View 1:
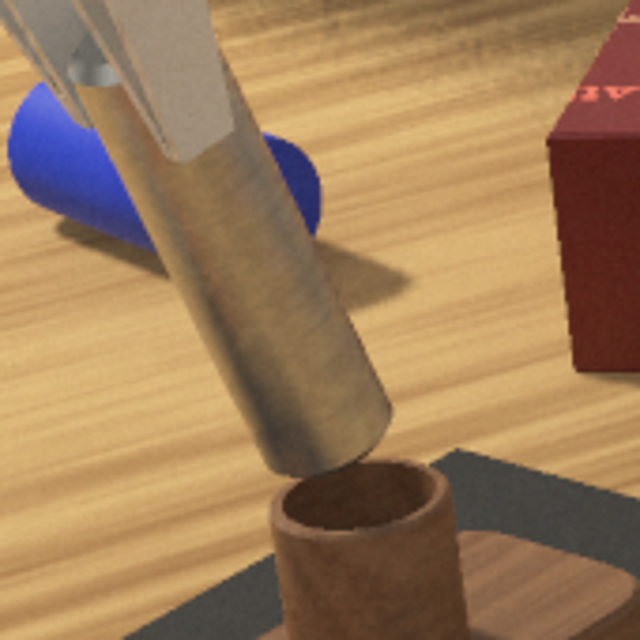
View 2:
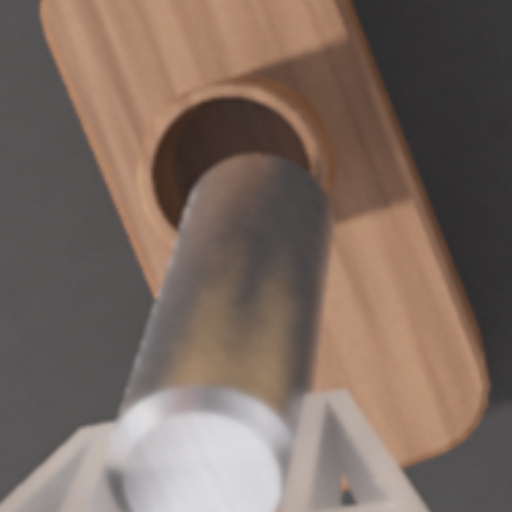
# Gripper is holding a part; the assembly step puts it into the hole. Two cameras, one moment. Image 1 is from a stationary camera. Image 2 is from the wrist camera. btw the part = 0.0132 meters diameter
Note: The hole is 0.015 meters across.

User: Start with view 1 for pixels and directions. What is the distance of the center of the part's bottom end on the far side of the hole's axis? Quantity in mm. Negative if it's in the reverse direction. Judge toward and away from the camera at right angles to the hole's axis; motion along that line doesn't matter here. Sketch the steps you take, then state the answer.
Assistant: Tip at (333, 445), hole at (359, 495)
Gap along the axis ≈ 7.8 mm
Pushed straight in, it lands at (344, 517)
Its miss has a component of 19.5 px toward the camera
Scale that way ≈ 4.45 px/mm
Offset = 19.5 / 4.45 = 4.4 mm
Answer: -4.4
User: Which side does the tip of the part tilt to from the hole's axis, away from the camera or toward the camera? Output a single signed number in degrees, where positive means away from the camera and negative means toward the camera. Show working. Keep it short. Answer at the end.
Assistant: If it were straight, the part would be seen about 65° from end-on
It's seen about 60° from end-on
Its rear end leans 65 - 60 = 5° toward the camera, so its tip points away from the camera
Answer: 5
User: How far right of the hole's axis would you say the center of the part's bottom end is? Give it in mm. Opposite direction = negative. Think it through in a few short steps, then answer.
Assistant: Tip at (333, 445), hole at (359, 495)
Gap along the axis ≈ 7.8 mm
Pushed straight in, it lands at (344, 517)
Its miss has a component of 17.8 px left
Scale that way ≈ 10.53 px/mm
Offset = 17.8 / 10.53 = 1.7 mm
Answer: -1.7
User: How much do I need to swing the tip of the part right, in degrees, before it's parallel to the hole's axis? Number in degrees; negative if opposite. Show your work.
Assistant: Tip at (333, 445)
30 mm back along its center line: (207, 188)
If it were straight, that would be at (290, 153)
The difference has a component of 86.8 px left
At about 11.1 px/mm, that's 86.8 / 11.1 = 7.8 mm
Its rear end leans asin(7.8 / 30) = 15° that way, so its tip points right
Answer: -15
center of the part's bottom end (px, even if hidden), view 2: (261, 218)
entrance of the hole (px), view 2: (231, 176)
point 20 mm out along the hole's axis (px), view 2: (205, 194)
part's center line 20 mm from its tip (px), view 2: (240, 311)
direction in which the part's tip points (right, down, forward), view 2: [-0.01, -0.42, 0.91]
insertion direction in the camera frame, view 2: [-0.01, -0.15, 0.99]
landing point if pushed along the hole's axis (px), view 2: (269, 209)
